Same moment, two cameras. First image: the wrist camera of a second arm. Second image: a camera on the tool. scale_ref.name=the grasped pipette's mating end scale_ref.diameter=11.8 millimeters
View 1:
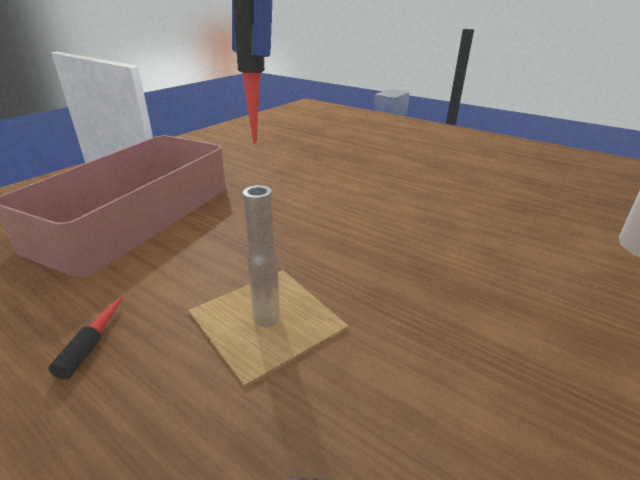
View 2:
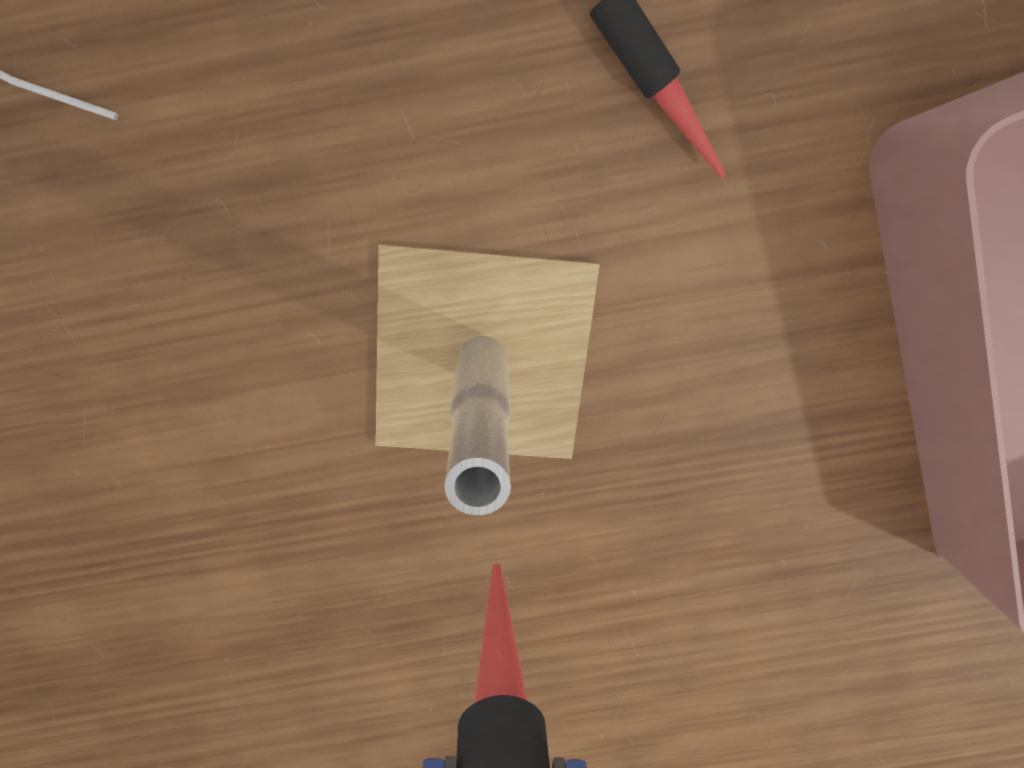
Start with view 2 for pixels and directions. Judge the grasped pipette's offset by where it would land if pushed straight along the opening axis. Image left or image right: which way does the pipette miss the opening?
Image right
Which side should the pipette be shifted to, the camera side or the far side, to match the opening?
The camera side, 4.6 mm.
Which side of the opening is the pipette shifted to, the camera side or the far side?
The far side, 4.6 mm.
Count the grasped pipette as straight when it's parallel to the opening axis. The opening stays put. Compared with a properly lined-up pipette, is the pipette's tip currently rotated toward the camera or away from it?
The tip is rotated 2° toward the camera.
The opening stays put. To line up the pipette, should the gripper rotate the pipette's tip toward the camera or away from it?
Rotate the tip 2° away from the camera.
